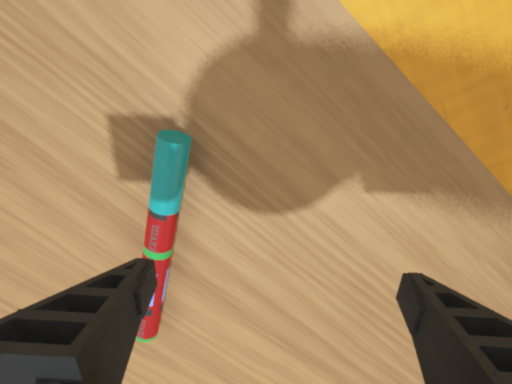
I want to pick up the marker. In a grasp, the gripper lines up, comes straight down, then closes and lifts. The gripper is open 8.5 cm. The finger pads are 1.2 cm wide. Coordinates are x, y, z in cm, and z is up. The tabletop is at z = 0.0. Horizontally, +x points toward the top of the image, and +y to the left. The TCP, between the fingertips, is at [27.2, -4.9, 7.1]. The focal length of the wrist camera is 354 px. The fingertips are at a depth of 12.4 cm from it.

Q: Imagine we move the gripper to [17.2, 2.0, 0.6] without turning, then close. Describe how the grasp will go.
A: It's held firmly, and lifts cleanly.

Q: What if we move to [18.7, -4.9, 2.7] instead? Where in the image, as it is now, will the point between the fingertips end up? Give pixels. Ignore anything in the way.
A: [272, 338]

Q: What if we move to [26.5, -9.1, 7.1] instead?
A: [393, 295]

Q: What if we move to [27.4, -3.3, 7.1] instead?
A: [231, 270]

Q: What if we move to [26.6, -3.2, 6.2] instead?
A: [231, 273]
